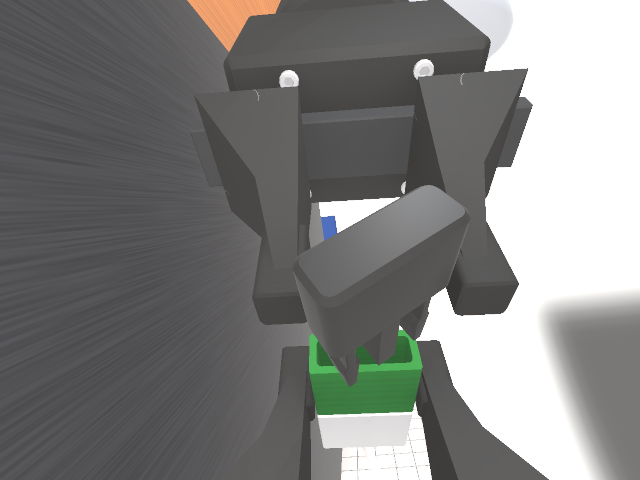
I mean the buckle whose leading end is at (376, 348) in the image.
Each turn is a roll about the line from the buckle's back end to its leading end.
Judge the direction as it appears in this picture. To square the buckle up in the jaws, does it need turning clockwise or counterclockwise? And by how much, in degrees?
32° clockwise
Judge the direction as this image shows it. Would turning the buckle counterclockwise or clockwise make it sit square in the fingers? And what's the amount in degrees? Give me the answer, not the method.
32° clockwise
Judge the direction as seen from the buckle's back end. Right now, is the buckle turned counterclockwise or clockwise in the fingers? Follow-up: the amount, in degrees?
32° counterclockwise
